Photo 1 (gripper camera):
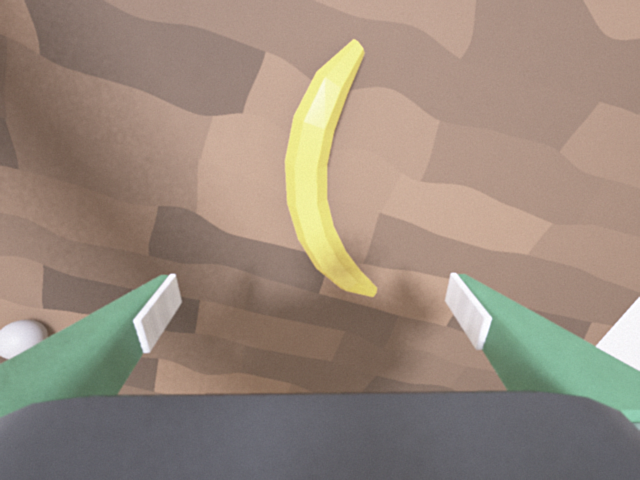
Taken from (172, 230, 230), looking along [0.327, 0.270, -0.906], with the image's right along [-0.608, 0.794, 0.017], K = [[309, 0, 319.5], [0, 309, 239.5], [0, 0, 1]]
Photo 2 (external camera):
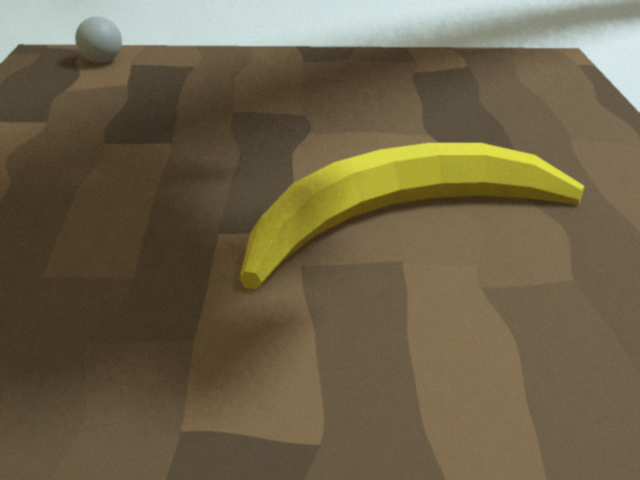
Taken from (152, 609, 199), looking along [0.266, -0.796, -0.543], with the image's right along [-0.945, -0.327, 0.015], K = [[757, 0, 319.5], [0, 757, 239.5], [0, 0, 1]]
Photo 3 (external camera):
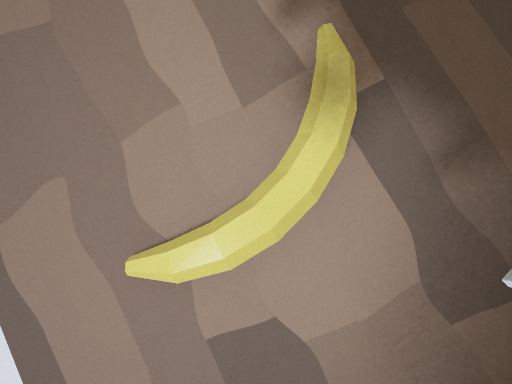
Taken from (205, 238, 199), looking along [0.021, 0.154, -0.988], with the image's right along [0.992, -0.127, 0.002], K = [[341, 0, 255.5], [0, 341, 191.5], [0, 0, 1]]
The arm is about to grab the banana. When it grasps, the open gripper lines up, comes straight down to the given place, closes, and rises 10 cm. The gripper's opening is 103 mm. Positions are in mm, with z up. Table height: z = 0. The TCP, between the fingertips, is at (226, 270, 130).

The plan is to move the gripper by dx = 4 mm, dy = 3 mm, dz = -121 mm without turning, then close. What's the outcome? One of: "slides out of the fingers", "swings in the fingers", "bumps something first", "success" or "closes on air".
success

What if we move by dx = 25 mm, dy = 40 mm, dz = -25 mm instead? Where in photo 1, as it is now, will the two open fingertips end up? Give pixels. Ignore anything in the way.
(247, 332) and (446, 331)

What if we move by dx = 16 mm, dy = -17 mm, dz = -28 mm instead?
(152, 259) and (373, 258)

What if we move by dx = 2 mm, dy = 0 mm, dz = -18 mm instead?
(193, 268) and (427, 267)

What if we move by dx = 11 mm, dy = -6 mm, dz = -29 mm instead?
(182, 263) and (399, 262)

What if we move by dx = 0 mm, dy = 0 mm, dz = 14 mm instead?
(163, 311) and (462, 309)

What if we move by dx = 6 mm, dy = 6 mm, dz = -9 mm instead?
(195, 293) and (438, 292)

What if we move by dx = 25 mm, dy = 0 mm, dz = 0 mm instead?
(151, 328) and (403, 327)

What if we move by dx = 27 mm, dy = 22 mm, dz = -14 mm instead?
(206, 333) and (424, 332)
